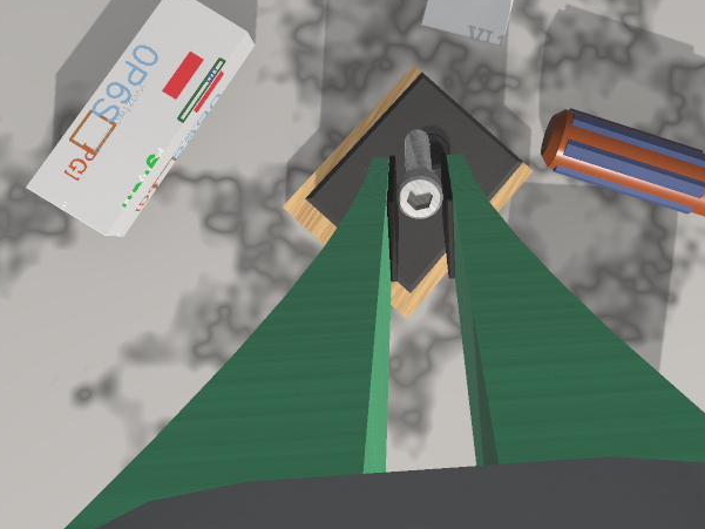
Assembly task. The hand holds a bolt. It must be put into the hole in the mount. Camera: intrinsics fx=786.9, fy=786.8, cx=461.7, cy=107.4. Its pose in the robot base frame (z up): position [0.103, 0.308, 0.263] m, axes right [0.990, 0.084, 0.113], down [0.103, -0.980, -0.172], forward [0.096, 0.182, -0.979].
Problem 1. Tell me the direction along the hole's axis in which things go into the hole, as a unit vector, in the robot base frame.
[0.00, 0.00, -1.00]

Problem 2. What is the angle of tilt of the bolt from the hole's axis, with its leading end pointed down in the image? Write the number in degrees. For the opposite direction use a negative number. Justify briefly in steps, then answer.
Leading end at (417, 140)
30 mm back along its center line: (419, 185)
If it were straight, that would be at (425, 121)
The difference has a component of 61.9 px down in the image
At about 4.77 px/mm, that's 61.9 / 4.77 = 13.0 mm
Its top leans asin(13.0 / 30) = 26° that way, so its leading end points up in the image
Answer: -26

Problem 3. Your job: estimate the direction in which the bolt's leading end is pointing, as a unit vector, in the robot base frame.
[0.00, 0.43, -0.90]

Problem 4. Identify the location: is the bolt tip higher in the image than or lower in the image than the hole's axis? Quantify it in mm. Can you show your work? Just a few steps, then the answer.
Leading end at (417, 140), hole at (431, 152)
Gap along the axis ≈ 27.5 mm
Pushed straight in, it lands at (411, 153)
Its miss has a component of 1.1 px down in the image
Scale that way ≈ 3.55 px/mm
Offset = 1.1 / 3.55 = 0.3 mm
Answer: 0.3 mm lower

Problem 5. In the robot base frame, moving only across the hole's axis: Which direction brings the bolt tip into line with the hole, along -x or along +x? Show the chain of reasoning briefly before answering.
Move right ≈ 5.5 mm, along [1.00, 0.08, 0.00]
Move down in the image ≈ -0.3 mm, along [0.08, -1.00, 0.00]
x: 5.5 × 1.0 + -0.3 × 0.08 = 5.5 mm
Answer: +x
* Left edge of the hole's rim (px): (418, 152)
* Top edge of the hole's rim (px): (431, 139)
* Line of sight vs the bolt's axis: 18°
